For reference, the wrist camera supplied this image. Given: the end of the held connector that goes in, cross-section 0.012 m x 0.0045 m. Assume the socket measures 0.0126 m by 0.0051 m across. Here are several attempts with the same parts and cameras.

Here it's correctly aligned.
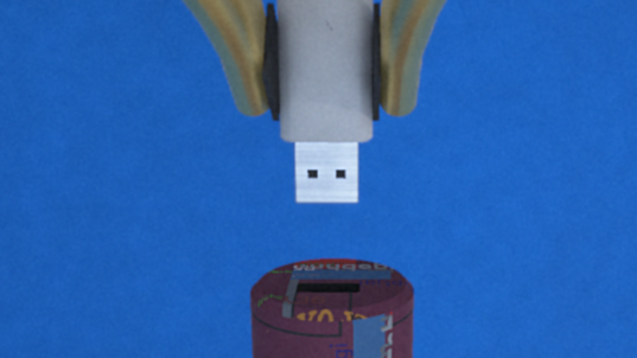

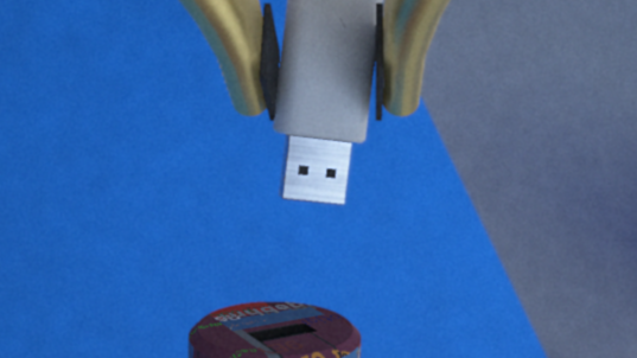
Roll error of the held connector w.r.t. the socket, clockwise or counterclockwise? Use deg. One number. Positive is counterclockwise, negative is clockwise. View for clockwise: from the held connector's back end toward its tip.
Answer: -20
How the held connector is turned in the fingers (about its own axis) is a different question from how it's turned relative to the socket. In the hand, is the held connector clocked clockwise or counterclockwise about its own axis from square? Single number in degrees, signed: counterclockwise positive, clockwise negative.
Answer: 16
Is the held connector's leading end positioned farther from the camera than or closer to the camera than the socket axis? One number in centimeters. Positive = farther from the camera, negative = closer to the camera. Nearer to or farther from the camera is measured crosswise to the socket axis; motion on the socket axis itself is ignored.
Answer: 0.28
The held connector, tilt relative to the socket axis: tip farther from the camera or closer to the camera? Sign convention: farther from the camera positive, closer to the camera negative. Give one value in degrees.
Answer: -4
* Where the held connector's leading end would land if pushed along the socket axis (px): [305, 327]

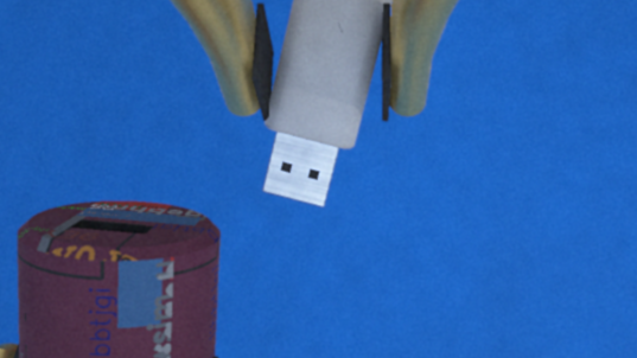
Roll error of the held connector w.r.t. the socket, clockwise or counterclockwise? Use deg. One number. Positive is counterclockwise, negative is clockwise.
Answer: 0
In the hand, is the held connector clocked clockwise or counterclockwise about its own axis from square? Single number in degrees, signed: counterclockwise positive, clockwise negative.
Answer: 0
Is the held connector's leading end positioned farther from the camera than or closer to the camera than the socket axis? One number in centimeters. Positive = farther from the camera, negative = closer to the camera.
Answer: 1.18
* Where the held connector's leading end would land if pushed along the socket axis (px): [292, 216]

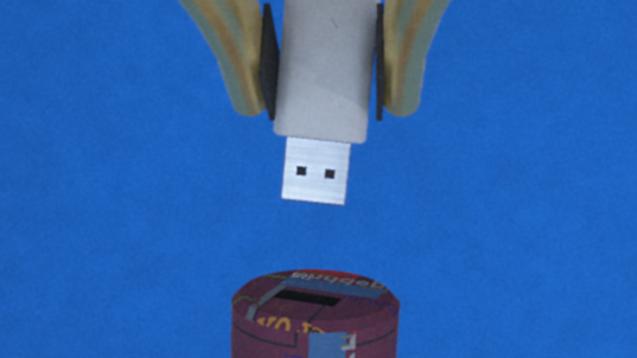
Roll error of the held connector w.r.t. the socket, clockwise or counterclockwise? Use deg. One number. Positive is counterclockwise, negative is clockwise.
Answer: 16
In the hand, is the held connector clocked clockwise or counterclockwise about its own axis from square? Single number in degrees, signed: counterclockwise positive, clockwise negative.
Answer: 0
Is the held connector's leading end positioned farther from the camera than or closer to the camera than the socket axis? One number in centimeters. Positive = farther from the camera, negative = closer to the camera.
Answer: 0.15
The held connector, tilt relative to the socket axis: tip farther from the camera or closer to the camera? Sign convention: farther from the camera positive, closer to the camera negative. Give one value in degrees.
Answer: -4
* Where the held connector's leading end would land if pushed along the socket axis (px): [310, 295]

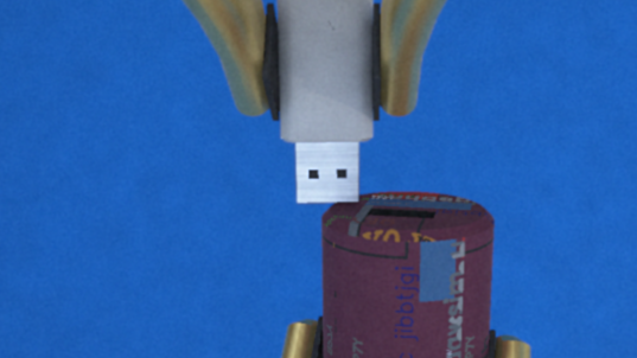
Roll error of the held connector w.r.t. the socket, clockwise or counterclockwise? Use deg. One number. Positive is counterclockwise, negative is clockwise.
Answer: 16
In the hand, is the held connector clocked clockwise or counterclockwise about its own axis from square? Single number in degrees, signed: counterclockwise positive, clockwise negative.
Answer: 5
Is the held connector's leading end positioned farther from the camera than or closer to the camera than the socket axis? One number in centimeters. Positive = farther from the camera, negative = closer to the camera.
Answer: 0.36
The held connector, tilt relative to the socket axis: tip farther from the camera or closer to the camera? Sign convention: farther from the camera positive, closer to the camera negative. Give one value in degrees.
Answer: 0
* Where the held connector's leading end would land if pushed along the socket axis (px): [327, 208]

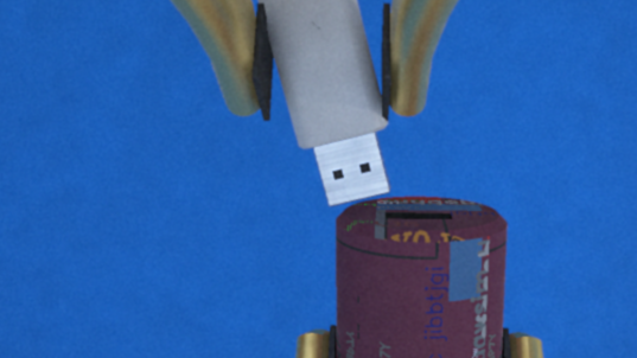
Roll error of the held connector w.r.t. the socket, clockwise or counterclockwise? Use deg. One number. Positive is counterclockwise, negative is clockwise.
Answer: -3
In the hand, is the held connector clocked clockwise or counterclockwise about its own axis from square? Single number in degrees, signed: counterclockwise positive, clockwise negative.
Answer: -5
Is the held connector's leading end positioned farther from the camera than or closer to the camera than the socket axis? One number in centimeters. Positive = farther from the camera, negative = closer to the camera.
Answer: 0.16
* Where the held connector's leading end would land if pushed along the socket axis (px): [360, 213]

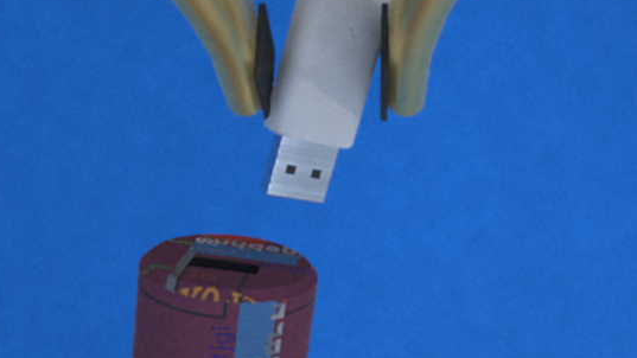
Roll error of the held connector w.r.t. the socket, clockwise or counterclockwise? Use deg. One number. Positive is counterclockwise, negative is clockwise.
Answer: 27
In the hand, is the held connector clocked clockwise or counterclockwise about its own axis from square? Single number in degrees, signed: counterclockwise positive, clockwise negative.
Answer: 26
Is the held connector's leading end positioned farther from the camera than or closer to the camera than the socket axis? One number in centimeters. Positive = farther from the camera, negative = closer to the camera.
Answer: 0.86
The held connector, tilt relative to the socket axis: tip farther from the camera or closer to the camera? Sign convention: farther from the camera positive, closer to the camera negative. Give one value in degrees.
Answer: 1
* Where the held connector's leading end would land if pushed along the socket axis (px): [284, 255]

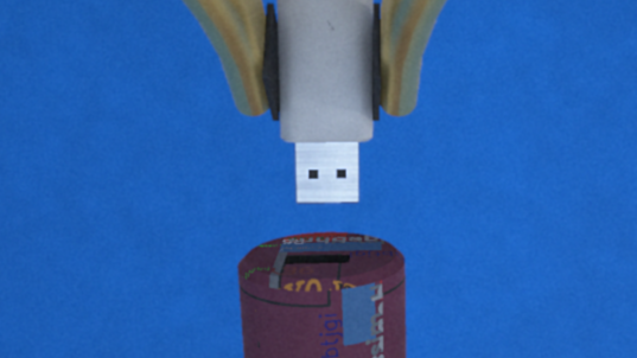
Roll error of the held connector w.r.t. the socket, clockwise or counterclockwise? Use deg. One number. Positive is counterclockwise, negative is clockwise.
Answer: 4
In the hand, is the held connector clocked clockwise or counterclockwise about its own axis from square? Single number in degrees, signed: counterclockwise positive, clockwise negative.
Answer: 4
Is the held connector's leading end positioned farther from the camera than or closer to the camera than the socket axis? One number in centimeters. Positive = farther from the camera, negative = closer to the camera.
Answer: 0.16
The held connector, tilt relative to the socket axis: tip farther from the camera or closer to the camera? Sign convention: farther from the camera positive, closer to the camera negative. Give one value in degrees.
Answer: 0
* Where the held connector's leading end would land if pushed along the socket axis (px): [329, 256]
